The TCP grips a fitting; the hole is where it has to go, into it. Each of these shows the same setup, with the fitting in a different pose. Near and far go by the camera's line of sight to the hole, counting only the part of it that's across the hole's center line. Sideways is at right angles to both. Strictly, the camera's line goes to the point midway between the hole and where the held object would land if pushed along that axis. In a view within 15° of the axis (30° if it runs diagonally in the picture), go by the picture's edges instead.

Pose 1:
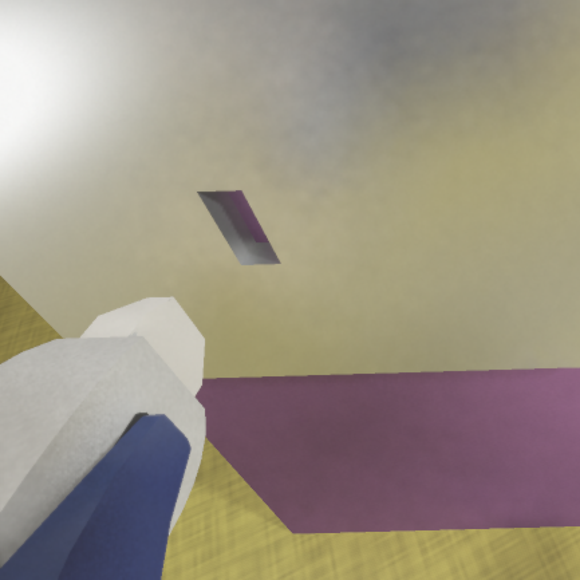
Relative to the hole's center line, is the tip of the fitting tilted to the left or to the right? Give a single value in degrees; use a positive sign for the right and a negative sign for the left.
0
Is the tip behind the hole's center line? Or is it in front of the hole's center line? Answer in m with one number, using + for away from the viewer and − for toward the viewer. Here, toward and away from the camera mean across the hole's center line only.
0.0000
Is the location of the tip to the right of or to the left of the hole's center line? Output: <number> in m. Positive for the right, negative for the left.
0.0000

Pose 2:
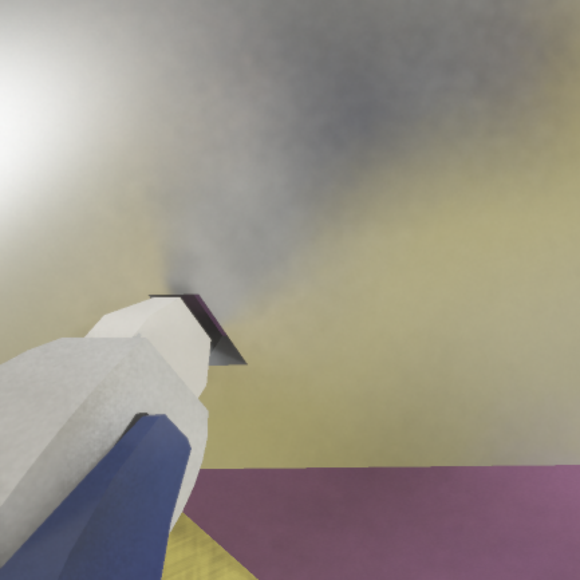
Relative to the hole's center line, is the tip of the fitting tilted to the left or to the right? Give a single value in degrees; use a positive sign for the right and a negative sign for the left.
1
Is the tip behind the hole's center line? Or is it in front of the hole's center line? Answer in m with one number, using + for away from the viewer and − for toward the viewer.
-0.0034
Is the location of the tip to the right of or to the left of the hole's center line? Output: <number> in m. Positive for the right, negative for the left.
-0.0031

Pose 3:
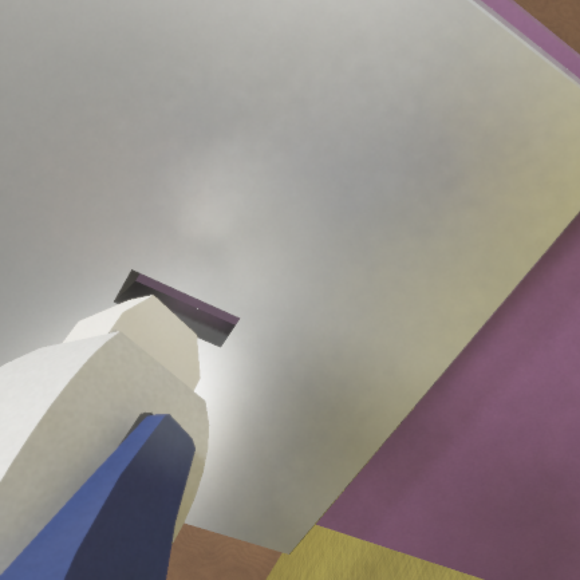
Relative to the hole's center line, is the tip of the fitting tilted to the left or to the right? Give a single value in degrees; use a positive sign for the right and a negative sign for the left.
-8
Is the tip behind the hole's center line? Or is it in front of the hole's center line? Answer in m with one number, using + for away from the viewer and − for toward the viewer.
-0.0058

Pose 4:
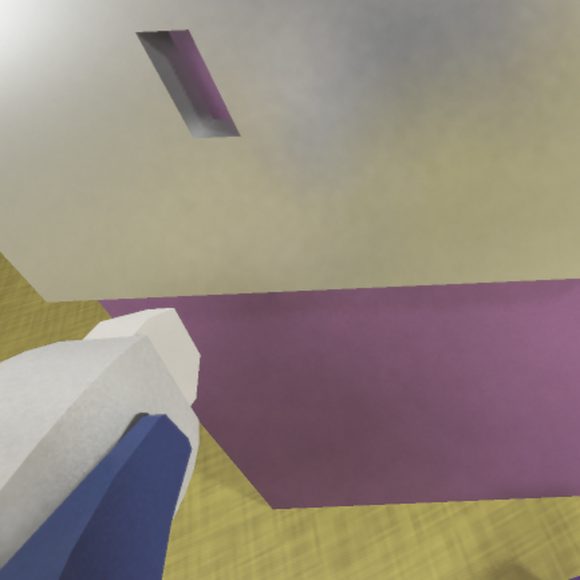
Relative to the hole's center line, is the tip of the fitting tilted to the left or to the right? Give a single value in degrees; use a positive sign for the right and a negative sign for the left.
3
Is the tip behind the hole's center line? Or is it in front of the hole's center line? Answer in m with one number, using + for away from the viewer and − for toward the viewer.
0.0229
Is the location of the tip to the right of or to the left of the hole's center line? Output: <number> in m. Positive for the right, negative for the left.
0.0208

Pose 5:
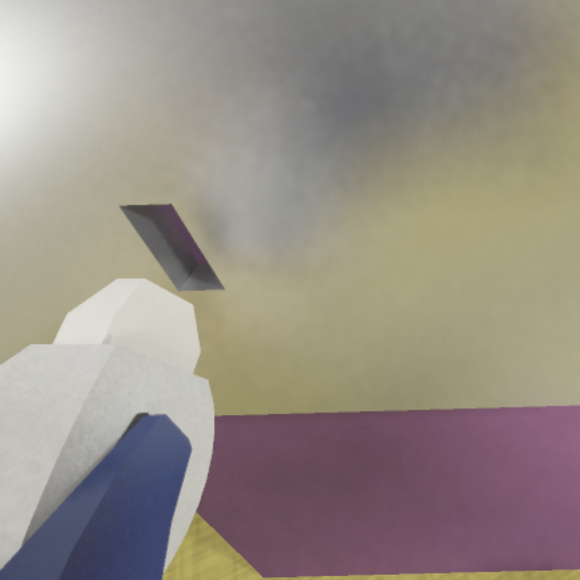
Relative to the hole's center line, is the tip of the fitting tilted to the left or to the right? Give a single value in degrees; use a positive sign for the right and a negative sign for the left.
-15
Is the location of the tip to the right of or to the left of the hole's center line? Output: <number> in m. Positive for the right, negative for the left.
0.0018

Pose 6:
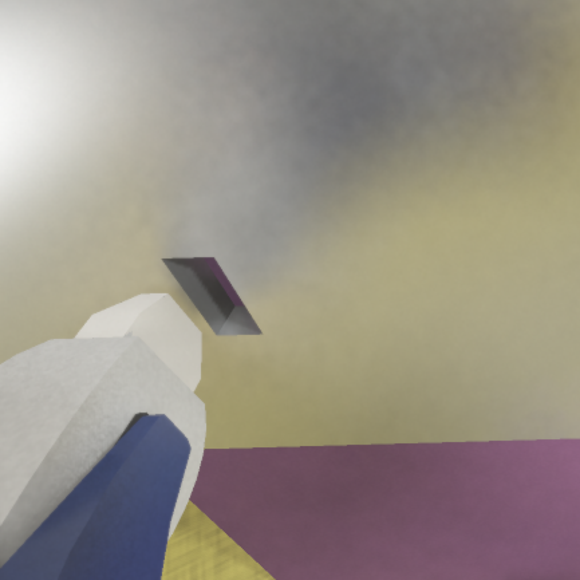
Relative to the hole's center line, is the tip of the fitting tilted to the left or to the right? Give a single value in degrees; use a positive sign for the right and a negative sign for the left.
-3
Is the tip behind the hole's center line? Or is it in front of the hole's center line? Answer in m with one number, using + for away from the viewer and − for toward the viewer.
0.0042
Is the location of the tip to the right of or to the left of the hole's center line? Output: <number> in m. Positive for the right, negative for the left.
-0.0036
